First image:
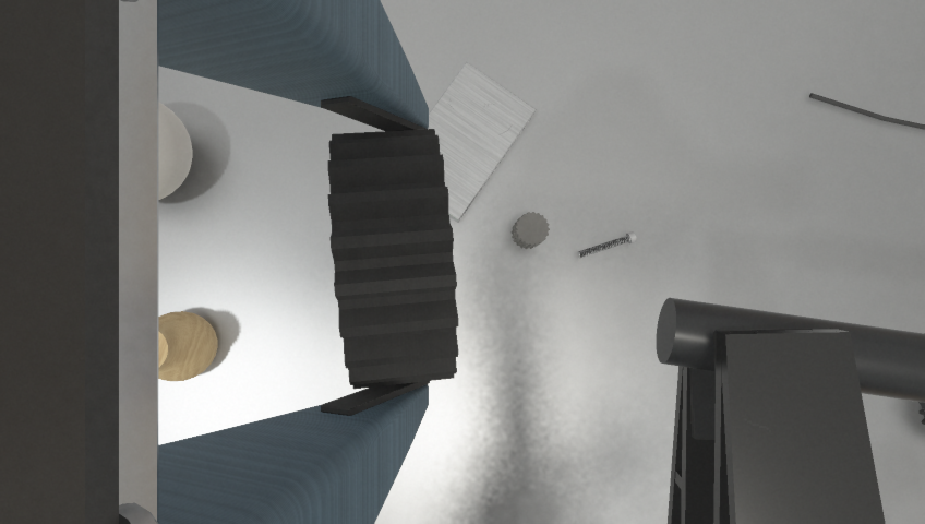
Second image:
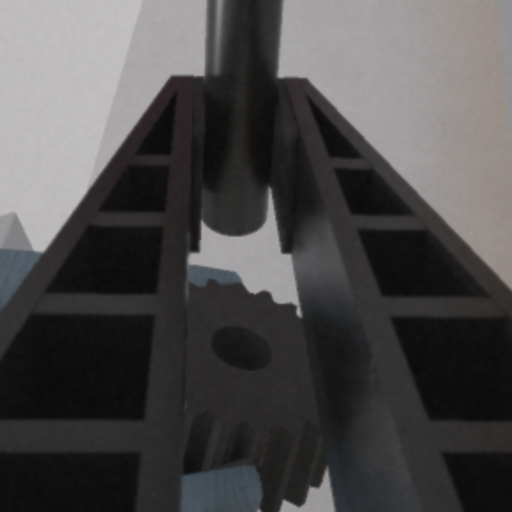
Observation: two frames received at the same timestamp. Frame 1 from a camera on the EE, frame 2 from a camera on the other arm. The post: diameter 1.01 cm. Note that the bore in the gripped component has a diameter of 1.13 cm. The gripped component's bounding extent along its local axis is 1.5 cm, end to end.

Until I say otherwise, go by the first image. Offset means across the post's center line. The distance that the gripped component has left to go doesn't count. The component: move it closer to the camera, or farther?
Closer
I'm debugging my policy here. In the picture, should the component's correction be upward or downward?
Downward
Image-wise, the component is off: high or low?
High
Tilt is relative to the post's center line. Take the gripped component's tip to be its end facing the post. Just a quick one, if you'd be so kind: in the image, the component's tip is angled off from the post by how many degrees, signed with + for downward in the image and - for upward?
-13°
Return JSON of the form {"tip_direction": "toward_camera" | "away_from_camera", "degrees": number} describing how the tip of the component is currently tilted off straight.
{"tip_direction": "away_from_camera", "degrees": 11}
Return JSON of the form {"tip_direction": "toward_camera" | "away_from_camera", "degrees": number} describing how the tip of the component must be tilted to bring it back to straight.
{"tip_direction": "toward_camera", "degrees": 11}
